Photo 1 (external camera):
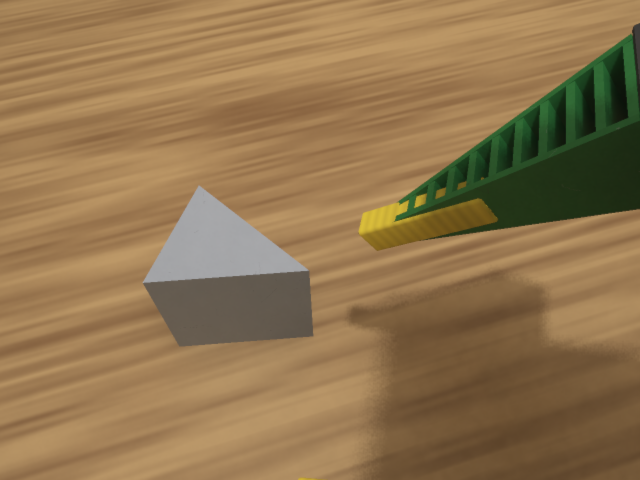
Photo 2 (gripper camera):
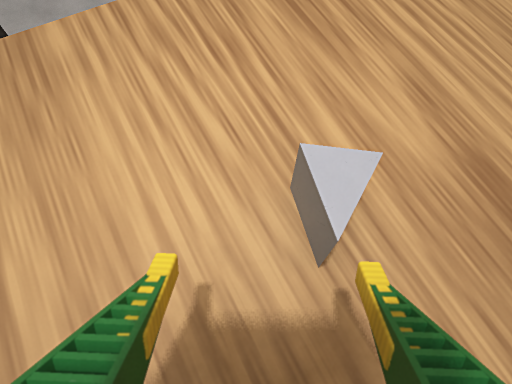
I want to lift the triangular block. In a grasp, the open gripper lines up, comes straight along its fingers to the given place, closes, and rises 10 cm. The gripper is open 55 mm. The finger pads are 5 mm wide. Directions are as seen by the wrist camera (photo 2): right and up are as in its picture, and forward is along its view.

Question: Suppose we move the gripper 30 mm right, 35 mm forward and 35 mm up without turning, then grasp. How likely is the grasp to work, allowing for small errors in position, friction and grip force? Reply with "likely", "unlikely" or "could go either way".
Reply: could go either way
